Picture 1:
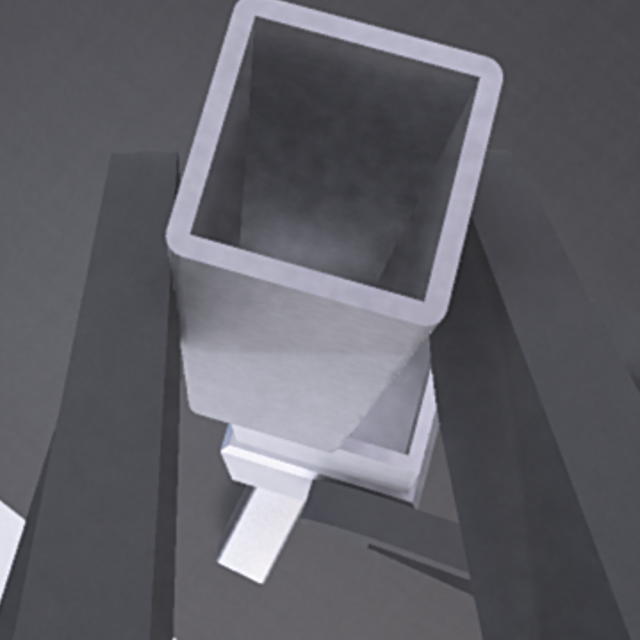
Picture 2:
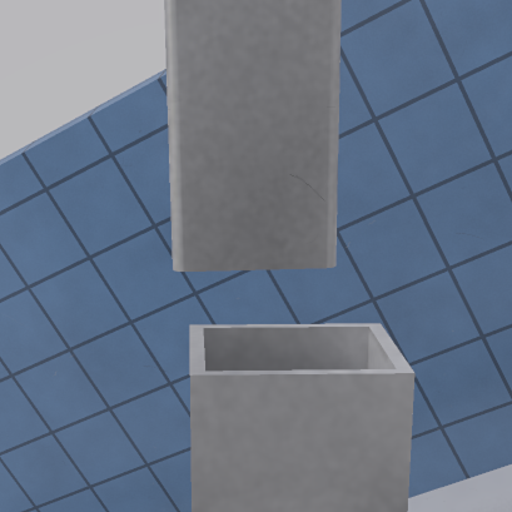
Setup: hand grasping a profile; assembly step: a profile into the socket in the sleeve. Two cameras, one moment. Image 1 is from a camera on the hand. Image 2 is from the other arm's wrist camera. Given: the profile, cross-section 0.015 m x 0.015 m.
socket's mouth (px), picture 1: [349, 348]
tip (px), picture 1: [282, 355]
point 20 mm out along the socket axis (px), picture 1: [353, 310]
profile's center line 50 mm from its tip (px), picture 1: [310, 254]
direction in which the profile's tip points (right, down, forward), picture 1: [0.00, 0.34, 0.94]
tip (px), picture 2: [250, 251]
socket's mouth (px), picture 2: [293, 347]
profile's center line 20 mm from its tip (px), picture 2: [248, 32]
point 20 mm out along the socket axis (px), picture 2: [297, 128]
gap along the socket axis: 8.1 mm
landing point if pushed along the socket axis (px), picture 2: [249, 333]
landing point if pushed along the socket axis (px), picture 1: [284, 369]

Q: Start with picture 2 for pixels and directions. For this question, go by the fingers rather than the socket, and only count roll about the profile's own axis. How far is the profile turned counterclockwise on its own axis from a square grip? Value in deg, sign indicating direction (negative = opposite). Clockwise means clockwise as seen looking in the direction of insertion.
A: -16

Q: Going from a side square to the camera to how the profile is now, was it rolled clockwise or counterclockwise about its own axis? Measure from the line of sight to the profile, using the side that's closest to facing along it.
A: counterclockwise

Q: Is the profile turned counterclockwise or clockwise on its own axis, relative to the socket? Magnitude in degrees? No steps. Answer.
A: counterclockwise, 1°

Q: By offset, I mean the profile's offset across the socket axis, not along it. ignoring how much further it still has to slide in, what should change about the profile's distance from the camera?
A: make it closer

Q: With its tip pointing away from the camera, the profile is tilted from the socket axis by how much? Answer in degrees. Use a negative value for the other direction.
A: 3

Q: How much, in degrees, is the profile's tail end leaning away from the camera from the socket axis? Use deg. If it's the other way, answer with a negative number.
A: -3

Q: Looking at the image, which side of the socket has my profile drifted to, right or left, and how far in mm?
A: Left, 4.2 mm

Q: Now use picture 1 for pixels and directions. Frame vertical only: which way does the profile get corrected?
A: Toward the top

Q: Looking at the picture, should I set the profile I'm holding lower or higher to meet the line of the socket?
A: higher
